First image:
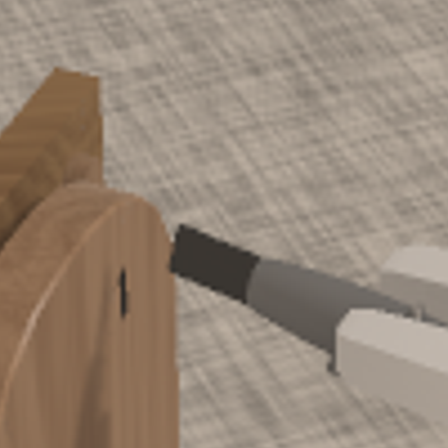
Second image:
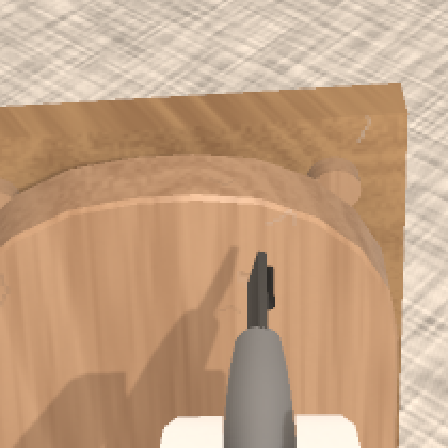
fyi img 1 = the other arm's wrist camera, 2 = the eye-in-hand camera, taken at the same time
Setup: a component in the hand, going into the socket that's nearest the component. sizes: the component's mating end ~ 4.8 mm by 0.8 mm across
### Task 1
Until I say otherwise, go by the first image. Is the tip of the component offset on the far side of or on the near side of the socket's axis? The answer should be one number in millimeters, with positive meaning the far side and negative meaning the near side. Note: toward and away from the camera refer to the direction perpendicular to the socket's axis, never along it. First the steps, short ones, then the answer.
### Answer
The first image: leading end at [173, 247], socket at [123, 293]
The second image: leading end at [256, 268], socket at [266, 288]
Let g be the gap along the axis, d the offset away from the first image's camera, and s the offset downward in the first image
s ≈ -5.1 mm
In the first image it looks 3.5 mm out along the axis: 0.94 g + 0.34 d = 3.5
In the second image it looks -0.7 mm across the axis (right is positive): 0.72 d - 0.69 s = -0.7
Solving: g = 5.8 mm, d = -5.9 mm
So: -5.9

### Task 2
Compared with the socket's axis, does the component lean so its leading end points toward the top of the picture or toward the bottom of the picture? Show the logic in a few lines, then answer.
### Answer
Leading end at [173, 247]
10 mm back along its center line: [272, 288]
If it were straight, that would be at [276, 272]
The difference has a component of 16.7 px toward the bottom of the picture
At about 11.42 px/mm, that's 16.7 / 11.42 = 1.5 mm
Its rear end leans asin(1.5 / 10) = 9° that way, so its leading end points toward the top of the picture
So: up

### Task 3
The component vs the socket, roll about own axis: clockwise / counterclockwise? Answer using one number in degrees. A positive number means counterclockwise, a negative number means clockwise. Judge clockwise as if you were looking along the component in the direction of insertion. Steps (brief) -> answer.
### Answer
Across its leading end, its midline runs from [168, 270] to [179, 223]
Matched to the socket, that would run from [171, 267] to [176, 226]
So it's rolled about 13° clockwise
So: -13
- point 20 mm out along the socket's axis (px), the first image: [324, 345]
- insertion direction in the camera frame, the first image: [-0.91, -0.14, 0.39]
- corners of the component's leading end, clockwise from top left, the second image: [257, 250], [266, 251], [255, 286], [246, 285]
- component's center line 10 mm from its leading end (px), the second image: [258, 360]
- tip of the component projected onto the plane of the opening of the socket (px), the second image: [251, 225]
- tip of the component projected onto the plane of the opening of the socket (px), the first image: [115, 232]
